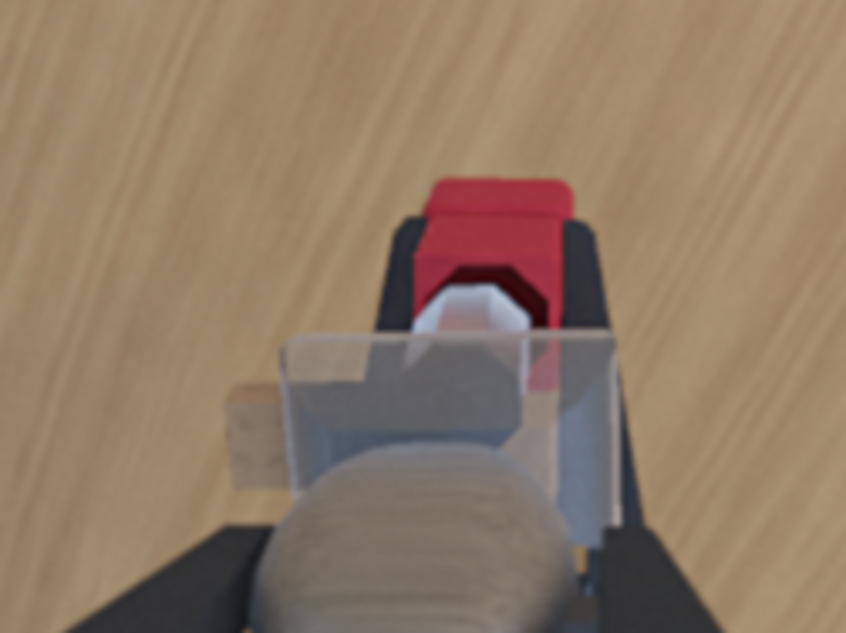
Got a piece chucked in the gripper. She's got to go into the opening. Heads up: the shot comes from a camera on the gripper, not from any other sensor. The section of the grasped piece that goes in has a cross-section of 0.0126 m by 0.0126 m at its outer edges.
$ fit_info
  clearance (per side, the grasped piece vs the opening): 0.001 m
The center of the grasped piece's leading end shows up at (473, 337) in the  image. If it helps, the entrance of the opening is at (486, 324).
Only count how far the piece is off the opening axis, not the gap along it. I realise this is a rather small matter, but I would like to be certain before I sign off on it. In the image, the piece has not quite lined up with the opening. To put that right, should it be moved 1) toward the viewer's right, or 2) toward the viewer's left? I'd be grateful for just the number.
1
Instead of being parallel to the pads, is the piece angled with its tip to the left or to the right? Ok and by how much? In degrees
Left, 1.5 degrees
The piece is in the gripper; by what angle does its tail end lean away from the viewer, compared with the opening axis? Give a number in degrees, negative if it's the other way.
1.2
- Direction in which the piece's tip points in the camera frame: [-0.02, -0.29, 0.96]
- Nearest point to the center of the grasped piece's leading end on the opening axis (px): (485, 328)
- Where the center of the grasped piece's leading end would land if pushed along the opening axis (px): (474, 332)
